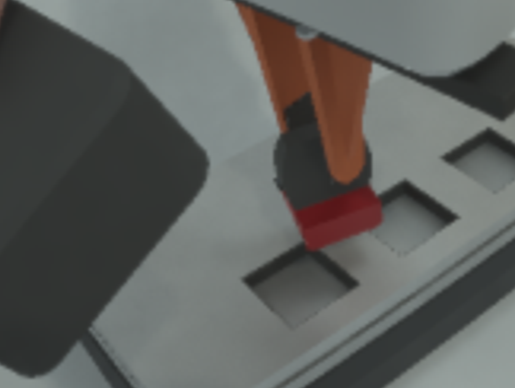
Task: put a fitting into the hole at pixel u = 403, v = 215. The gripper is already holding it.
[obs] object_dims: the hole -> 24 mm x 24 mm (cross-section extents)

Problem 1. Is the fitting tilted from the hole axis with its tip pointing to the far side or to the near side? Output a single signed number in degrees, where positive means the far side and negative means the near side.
3.7
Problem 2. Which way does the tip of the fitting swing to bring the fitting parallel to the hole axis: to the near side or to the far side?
near side
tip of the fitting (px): [333, 217]
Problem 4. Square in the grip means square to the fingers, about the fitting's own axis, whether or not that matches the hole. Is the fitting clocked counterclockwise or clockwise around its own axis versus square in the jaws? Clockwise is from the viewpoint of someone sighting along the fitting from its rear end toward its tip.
clockwise
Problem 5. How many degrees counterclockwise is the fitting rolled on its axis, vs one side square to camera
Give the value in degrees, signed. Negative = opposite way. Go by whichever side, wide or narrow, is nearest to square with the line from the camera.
12.4
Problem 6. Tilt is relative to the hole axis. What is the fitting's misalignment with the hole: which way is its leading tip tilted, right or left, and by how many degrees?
Right, 4.6 degrees
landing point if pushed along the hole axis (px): [334, 241]
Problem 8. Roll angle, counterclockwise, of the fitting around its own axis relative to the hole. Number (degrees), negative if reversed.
-20.0
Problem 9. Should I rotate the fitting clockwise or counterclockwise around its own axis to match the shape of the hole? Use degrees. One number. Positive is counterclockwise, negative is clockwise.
20.0
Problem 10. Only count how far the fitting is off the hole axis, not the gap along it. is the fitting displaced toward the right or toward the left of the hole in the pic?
toward the left
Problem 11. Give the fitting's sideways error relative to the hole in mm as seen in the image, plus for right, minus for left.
-21.5 mm
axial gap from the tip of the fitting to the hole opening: 0.0099 m
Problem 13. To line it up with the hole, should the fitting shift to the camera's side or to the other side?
the other side
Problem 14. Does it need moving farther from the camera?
Yes.
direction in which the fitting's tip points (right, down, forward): [0.18, 0.69, 0.70]
